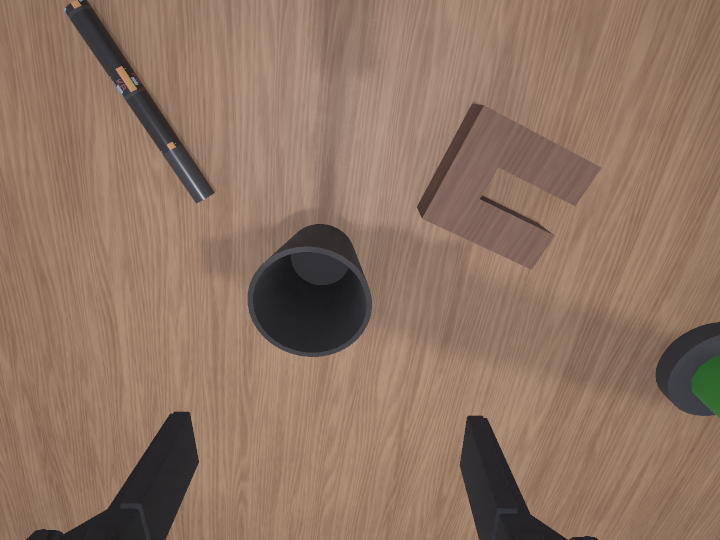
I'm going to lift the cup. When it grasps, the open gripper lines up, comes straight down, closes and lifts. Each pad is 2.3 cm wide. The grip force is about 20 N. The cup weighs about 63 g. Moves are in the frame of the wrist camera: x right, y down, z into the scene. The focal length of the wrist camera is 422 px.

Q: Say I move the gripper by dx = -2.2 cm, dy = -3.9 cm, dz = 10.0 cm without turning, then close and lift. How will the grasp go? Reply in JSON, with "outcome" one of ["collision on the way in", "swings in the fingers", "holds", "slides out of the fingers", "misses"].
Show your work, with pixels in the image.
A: Open fingertips: (223, 309) and (388, 311)
Their height above the table: 9.2 cm
Way in: clear.
Between the pads: nothing. They close 0.8 cm short of it.
Answer: {"outcome": "misses"}

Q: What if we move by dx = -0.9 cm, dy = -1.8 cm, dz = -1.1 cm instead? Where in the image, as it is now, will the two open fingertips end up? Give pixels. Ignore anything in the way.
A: (157, 399) and (445, 403)

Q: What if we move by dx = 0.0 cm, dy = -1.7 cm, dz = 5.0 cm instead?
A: (234, 363) and (438, 366)
